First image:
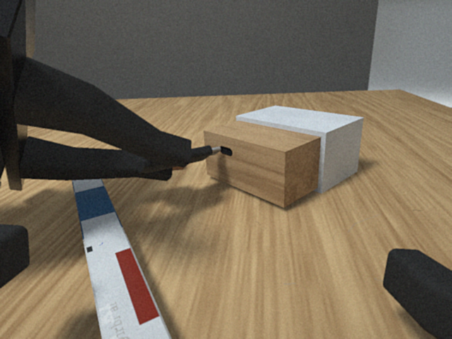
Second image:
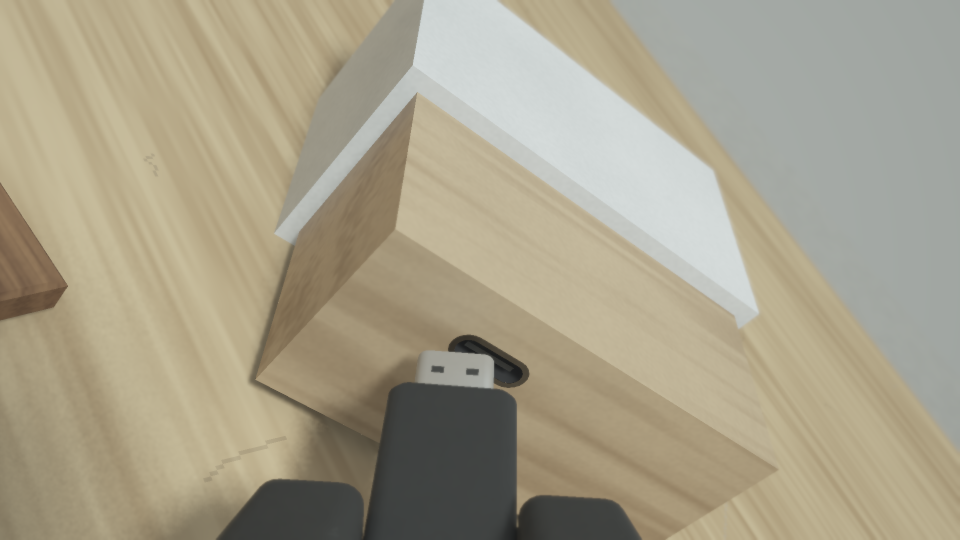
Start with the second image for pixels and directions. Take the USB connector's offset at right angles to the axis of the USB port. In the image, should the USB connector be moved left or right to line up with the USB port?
Right
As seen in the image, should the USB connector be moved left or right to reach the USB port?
Right
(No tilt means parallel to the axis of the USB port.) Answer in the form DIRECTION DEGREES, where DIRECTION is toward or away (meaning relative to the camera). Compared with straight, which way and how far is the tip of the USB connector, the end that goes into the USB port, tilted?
away 6
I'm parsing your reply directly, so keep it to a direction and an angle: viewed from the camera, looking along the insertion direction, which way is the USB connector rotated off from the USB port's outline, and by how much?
counterclockwise 35°
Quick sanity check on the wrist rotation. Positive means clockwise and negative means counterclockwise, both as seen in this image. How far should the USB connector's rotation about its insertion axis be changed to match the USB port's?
35°
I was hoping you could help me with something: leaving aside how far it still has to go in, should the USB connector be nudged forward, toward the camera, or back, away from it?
back
